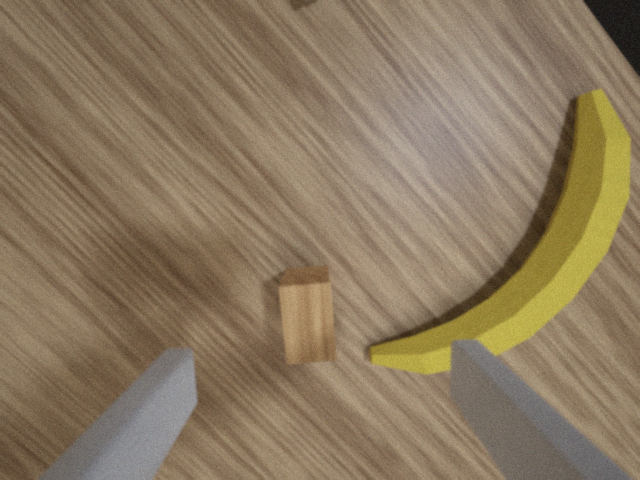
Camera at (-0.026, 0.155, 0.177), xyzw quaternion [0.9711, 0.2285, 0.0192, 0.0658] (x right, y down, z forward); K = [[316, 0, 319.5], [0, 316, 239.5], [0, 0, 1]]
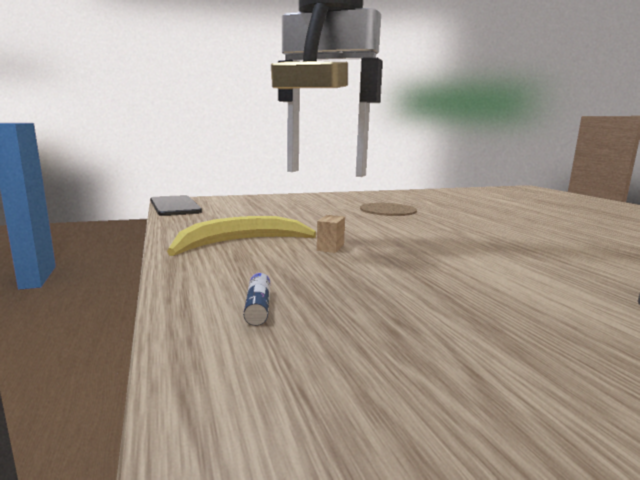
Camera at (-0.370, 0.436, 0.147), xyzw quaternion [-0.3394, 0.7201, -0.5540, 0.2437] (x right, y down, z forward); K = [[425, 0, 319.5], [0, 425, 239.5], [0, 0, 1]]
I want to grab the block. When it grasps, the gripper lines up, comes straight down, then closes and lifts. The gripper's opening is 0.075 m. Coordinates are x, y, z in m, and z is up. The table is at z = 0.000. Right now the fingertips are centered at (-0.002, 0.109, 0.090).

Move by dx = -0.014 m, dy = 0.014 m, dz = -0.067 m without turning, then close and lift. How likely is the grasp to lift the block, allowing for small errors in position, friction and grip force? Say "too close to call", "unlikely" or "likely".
too close to call

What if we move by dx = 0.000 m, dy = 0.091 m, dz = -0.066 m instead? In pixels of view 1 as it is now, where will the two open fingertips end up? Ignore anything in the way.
(327, 133) and (488, 128)

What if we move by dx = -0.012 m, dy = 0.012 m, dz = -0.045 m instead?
(220, 281) and (396, 276)
